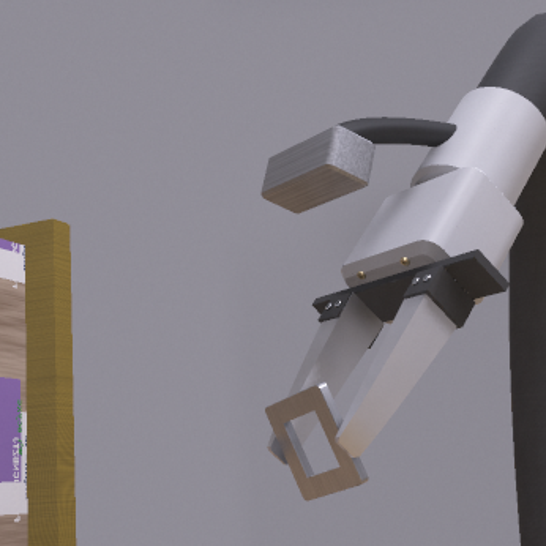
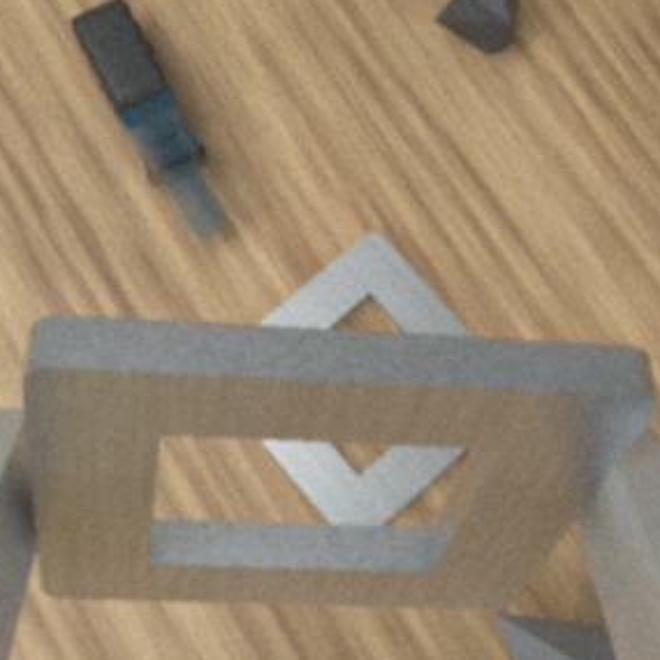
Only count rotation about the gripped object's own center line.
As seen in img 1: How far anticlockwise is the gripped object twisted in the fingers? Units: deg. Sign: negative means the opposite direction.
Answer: 8
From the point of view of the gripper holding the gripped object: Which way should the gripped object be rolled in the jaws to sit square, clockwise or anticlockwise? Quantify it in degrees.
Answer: anticlockwise, 8°
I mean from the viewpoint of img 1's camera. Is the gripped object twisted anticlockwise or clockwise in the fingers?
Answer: anticlockwise
